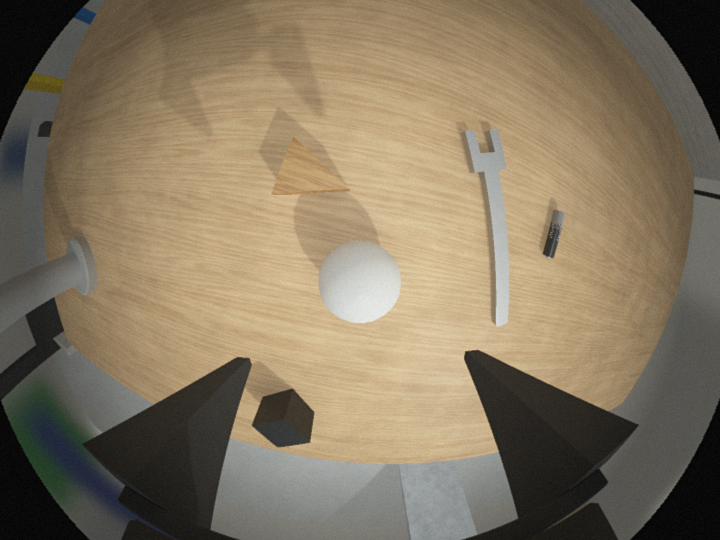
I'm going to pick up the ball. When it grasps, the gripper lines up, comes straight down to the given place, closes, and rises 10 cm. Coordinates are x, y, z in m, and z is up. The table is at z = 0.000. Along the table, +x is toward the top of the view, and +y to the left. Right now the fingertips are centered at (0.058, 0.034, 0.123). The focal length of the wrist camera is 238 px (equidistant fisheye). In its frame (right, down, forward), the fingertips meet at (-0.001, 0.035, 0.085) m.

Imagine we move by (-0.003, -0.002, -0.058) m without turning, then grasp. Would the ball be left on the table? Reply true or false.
true

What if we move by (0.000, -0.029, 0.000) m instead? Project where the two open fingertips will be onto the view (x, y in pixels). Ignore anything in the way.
(319, 365) and (518, 345)

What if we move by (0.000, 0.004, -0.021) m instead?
(259, 333) and (440, 329)

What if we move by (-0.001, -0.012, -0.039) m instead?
(297, 319) and (454, 313)

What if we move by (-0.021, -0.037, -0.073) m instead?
(347, 320) and (464, 313)

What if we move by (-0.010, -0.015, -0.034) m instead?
(302, 338) and (460, 330)

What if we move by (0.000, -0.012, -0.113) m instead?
(317, 274) and (421, 271)

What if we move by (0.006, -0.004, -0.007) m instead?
(261, 340) and (468, 332)

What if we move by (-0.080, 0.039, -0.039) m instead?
(247, 406) and (362, 413)
